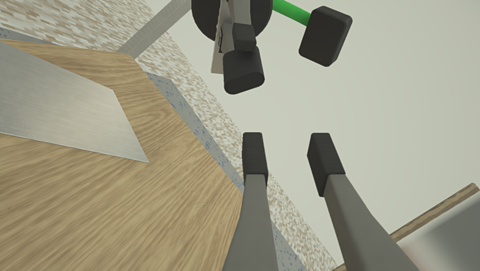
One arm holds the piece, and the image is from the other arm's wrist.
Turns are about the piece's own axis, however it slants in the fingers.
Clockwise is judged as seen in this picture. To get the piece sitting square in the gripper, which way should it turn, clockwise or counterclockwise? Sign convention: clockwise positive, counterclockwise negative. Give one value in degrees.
+30

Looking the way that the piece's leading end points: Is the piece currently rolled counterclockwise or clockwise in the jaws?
clockwise

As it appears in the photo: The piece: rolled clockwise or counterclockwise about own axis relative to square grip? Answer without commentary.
counterclockwise

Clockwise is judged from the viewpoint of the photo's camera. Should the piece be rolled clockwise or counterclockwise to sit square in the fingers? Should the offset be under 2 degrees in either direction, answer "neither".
clockwise
